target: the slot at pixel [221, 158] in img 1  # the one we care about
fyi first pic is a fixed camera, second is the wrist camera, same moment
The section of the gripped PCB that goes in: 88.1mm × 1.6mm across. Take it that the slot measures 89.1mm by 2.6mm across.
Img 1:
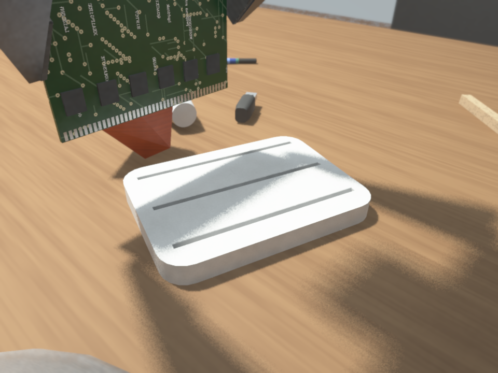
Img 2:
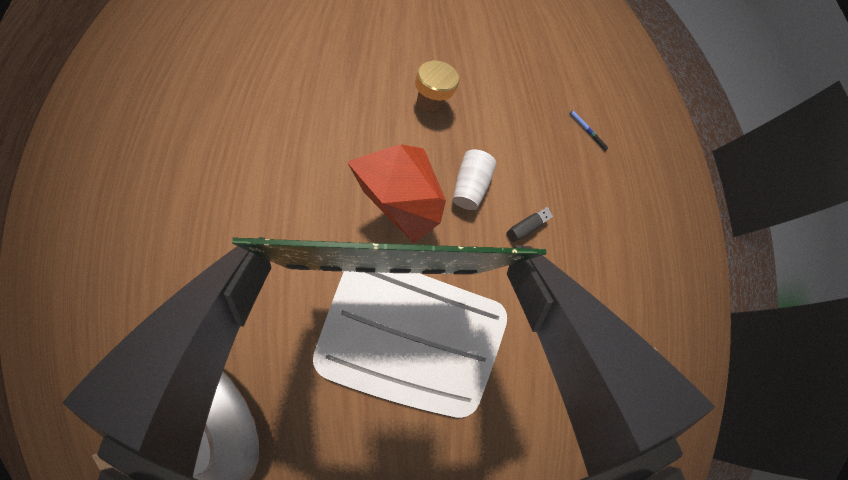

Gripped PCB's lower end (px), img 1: (156,110)
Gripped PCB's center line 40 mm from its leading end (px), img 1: (145,15)
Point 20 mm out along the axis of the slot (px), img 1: (220,124)
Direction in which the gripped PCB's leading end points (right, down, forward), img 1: [-0.02, 0.83, 0.56]
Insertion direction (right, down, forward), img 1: [-0.02, 0.83, 0.56]
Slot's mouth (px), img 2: (431,295)
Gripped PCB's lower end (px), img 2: (383,271)
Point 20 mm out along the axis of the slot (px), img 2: (440,294)
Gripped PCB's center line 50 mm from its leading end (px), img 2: (392,253)
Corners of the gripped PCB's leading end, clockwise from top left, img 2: (293,265), (471,271), (471,274), (293,269)
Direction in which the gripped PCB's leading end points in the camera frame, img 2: [-0.19, 0.20, 0.96]
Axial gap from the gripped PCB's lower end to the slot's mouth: 32.8 mm
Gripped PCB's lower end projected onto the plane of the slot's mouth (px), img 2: (380,276)
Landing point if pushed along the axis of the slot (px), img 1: (164,172)
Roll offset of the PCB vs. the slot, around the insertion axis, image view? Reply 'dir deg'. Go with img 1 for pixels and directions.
ccw 19
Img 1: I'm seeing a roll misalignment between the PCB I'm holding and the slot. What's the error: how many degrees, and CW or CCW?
19° CCW
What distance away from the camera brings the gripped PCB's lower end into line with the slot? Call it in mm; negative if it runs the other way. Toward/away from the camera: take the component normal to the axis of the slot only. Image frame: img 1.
+10.5
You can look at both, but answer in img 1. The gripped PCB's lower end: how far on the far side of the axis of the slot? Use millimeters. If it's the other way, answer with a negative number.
-10.5
